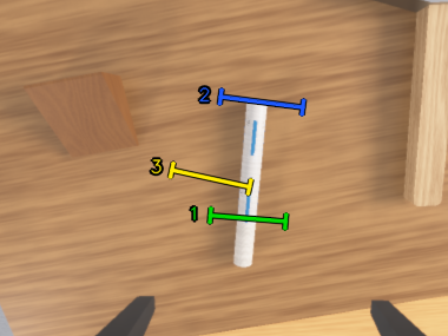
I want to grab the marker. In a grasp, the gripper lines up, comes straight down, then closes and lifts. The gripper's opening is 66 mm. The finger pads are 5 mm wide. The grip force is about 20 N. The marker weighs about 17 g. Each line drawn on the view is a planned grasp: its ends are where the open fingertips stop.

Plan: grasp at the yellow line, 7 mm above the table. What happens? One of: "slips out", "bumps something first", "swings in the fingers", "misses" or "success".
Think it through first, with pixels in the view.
Open fingertips: (171, 170) and (249, 186)
Way in: a finger hits the marker at (249, 191).
Answer: bumps something first
